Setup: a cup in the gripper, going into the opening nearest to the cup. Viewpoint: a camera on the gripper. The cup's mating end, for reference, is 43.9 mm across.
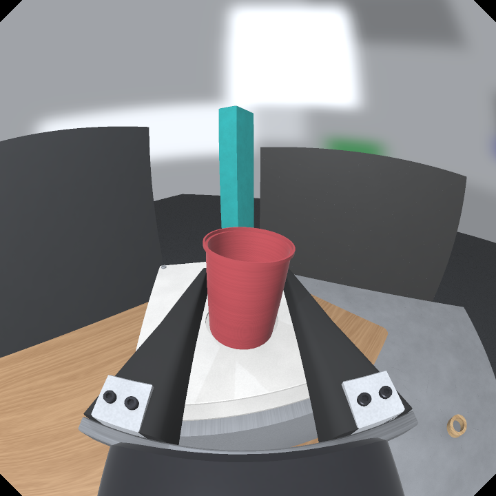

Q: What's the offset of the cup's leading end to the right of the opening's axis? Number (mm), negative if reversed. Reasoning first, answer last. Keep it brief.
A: Bottom at (241,325), opening at (241,318)
Gap along the axis ≈ 2.1 mm
Pushed straight in, it lands at (241,327)
Its miss has a component of 0.4 px left
Scale that way ≈ 1.4 px/mm
Offset = 0.4 / 1.4 = 0.3 mm
Answer: -0.3
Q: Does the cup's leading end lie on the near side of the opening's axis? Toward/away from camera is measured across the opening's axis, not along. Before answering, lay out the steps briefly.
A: Bottom at (241,325), opening at (241,318)
Gap along the axis ≈ 2.1 mm
Pushed straight in, it lands at (241,327)
Its miss has a component of 8.8 px to the near side
Scale that way ≈ 0.95 px/mm
Offset = 8.8 / 0.95 = 9.3 mm
Answer: yes
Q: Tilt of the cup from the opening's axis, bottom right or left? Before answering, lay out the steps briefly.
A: Bottom at (241,325)
50 mm back along its center line: (247,261)
If it were straight, that would be at (239,261)
The difference has a component of 7.9 px right
At about 1.77 px/mm, that's 7.9 / 1.77 = 4.5 mm
Its upper end leans asin(4.5 / 50) = 5° that way, so its bottom points left
Answer: left
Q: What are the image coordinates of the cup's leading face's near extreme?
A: (242,349)
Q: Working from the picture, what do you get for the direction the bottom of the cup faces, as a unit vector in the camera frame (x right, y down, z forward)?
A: [-0.08, 0.91, 0.40]
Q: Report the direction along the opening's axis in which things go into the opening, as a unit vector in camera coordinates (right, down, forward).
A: [0.00, 0.92, 0.40]
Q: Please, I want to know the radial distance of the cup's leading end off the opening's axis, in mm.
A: 9.3
